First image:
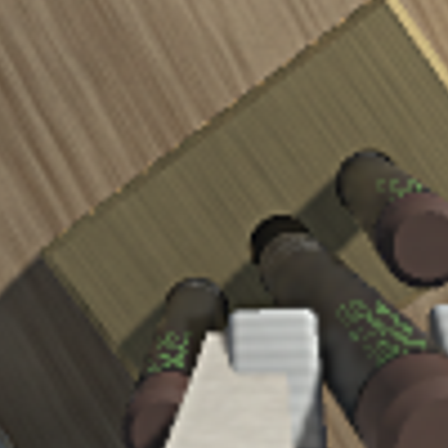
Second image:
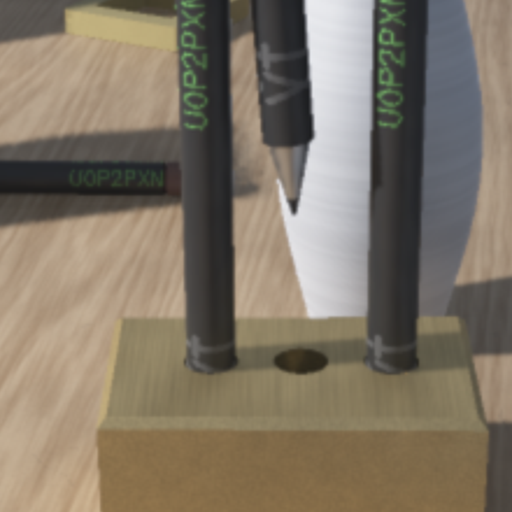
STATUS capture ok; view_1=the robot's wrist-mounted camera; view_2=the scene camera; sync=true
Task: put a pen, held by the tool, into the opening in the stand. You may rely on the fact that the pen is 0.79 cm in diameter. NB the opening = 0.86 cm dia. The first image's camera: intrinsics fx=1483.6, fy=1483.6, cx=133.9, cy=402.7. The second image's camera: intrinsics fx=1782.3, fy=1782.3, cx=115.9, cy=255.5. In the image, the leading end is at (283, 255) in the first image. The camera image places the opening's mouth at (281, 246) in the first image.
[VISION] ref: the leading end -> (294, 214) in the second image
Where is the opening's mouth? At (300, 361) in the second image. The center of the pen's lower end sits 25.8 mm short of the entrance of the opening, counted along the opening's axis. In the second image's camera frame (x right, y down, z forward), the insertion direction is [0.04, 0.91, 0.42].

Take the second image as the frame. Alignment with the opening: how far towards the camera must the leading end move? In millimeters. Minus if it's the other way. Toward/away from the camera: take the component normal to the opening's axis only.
-1.8
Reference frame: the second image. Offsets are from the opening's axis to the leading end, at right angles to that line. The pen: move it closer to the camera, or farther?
Farther
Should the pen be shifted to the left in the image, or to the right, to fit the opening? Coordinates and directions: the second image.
It should be shifted to the right.
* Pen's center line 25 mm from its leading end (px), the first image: (308, 284)
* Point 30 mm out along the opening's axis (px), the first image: (285, 277)
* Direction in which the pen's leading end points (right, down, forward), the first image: [0.00, -0.21, 0.98]
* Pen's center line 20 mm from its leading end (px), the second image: (284, 87)
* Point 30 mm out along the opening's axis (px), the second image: (301, 184)
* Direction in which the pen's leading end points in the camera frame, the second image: [0.11, 0.92, 0.37]
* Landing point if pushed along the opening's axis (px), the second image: (294, 366)
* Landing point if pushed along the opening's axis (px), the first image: (279, 231)
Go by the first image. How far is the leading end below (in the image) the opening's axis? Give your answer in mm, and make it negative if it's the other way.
-2.0
